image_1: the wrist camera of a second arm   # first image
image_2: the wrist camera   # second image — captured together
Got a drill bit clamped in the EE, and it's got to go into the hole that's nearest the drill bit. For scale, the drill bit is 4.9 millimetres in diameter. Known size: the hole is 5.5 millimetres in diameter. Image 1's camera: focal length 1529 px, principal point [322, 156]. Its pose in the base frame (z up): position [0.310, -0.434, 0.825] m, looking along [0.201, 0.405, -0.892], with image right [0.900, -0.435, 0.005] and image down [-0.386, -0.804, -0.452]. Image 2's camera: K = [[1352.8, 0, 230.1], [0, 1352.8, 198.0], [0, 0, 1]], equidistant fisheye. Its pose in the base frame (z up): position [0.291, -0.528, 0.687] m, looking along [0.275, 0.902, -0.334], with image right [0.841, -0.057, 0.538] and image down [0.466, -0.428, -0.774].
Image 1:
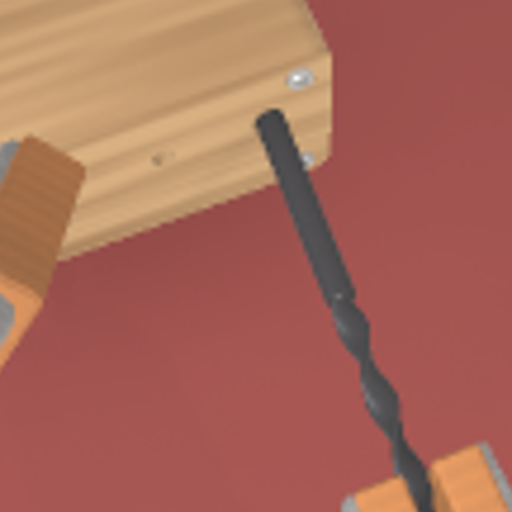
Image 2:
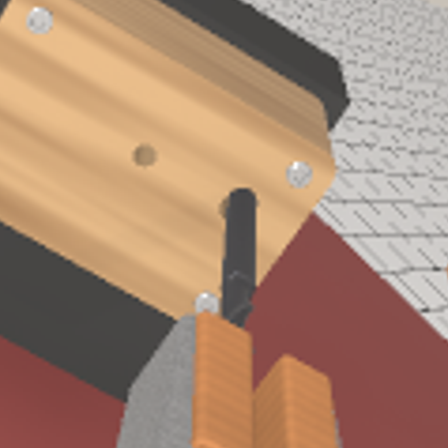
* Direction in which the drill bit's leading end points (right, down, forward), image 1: [-0.35, -0.84, 0.42]
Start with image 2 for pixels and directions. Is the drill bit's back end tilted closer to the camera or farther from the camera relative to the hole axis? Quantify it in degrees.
Closer, 1 deg
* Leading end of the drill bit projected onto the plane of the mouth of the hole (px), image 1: [267, 115]
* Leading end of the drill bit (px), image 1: [268, 116]
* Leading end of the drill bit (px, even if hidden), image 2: [242, 199]
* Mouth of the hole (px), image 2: [236, 209]
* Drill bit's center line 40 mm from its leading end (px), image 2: [237, 311]
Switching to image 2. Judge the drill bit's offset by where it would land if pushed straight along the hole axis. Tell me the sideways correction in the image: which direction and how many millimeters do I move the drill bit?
Left, 1 mm
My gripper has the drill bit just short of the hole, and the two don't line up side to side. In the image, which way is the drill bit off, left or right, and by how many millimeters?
Right, 1 mm
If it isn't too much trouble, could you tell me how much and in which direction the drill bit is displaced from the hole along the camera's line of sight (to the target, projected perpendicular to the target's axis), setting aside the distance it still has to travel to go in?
2 mm toward the camera
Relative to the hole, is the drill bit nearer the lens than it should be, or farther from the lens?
Nearer
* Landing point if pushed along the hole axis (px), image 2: [242, 199]
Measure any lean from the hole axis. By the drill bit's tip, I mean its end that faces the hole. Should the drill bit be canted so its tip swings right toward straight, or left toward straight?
Left
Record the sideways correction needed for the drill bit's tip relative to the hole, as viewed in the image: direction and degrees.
Left, 2°
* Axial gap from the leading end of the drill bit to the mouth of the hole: 0 mm
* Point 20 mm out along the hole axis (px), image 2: [237, 262]
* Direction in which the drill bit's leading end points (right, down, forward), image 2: [0.03, -0.38, 0.92]
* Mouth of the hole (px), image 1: [269, 120]
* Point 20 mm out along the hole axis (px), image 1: [316, 227]
